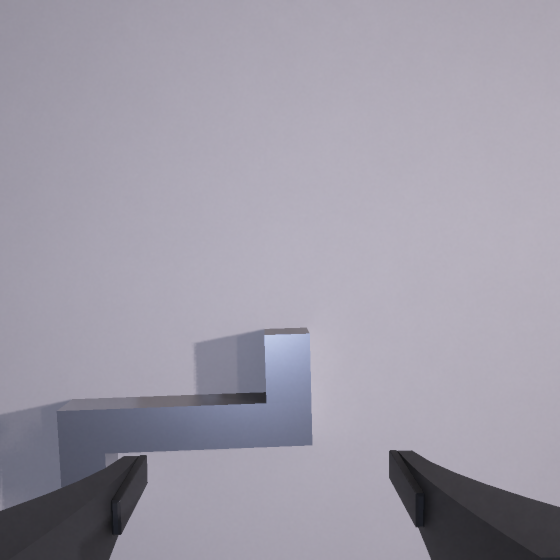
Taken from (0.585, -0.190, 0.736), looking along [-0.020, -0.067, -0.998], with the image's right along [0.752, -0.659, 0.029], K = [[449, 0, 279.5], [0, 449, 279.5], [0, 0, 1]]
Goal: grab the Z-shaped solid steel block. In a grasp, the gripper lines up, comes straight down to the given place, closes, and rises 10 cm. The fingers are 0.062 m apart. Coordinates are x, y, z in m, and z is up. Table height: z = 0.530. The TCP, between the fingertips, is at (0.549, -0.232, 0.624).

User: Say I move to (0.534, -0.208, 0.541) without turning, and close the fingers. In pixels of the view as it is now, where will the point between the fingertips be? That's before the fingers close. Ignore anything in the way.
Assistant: (206, 357)

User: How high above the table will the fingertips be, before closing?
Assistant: 0.011 m

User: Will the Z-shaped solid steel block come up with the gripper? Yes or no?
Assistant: No

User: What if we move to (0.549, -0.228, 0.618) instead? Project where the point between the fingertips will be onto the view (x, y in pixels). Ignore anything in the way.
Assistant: (260, 446)

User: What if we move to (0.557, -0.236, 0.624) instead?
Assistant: (306, 456)

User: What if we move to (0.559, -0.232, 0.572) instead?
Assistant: (289, 381)
